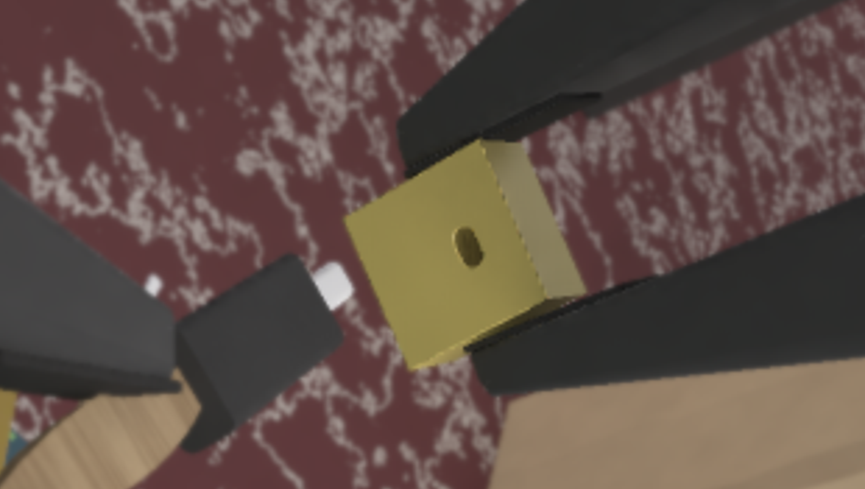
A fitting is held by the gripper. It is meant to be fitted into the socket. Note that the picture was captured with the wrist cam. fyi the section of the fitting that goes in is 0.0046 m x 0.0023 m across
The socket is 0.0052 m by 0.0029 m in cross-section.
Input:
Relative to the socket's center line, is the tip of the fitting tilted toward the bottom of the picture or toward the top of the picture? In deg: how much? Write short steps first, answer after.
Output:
Tip at (339, 280)
50 mm back along its center line: (145, 417)
If it were straight, that would be at (100, 299)
The difference has a component of 120.5 px toward the bottom of the picture
At about 11.08 px/mm, that's 120.5 / 11.08 = 10.9 mm
Its rear end leans asin(10.9 / 50) = 13° that way, so its tip points toward the top of the picture
Answer: 13° up
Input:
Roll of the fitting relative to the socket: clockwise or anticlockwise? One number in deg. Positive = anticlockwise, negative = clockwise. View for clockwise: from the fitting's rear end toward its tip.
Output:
1
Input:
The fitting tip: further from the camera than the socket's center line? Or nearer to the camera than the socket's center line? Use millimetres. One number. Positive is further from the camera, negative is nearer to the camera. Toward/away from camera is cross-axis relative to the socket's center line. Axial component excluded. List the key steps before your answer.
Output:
Tip at (339, 280), socket at (467, 247)
Gap along the axis ≈ 23.8 mm
Pushed straight in, it lands at (419, 273)
Its miss has a component of 49.6 px further from the camera
Scale that way ≈ 7.22 px/mm
Offset = 49.6 / 7.22 = 6.9 mm
Answer: 6.9
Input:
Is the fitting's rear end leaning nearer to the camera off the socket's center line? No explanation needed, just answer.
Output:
Yes
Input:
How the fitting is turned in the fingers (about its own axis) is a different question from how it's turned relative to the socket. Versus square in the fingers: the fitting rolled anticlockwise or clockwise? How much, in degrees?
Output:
23° anticlockwise
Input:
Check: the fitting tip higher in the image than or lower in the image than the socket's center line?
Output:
Lower
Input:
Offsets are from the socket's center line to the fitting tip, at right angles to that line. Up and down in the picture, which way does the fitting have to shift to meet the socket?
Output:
Up
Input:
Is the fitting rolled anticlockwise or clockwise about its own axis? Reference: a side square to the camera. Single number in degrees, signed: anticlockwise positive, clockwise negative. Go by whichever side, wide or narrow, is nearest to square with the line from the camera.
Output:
-4
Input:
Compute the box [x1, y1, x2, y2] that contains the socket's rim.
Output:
[453, 227, 481, 267]
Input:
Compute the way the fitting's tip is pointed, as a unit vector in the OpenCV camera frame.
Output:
[0.37, -0.45, 0.82]
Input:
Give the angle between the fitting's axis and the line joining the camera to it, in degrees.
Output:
26
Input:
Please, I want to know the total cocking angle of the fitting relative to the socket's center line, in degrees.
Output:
13
